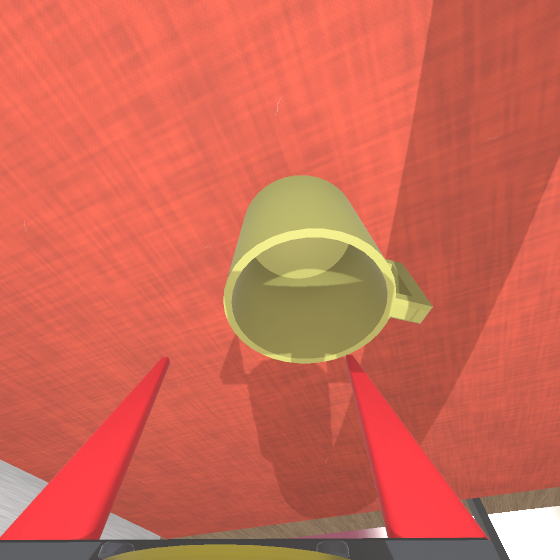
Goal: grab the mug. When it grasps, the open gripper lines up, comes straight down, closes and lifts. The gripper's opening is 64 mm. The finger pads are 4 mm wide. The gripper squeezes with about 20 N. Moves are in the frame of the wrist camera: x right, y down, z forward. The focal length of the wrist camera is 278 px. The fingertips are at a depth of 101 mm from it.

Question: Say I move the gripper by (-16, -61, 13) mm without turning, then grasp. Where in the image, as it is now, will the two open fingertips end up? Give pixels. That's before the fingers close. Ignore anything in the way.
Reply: (143, 201) and (299, 198)

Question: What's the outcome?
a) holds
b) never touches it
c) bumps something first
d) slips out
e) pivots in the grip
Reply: b

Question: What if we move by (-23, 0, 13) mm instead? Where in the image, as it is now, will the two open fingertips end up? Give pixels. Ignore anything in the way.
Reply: (126, 351) and (282, 348)

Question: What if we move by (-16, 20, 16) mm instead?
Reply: (145, 397) and (298, 396)

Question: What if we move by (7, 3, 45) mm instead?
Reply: (216, 340) and (337, 338)

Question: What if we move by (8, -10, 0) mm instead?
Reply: (190, 331) and (366, 329)

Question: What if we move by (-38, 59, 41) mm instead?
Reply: (128, 451) and (252, 450)

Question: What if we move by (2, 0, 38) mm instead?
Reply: (203, 337) and (331, 336)

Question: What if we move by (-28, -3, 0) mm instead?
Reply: (93, 350) and (268, 348)
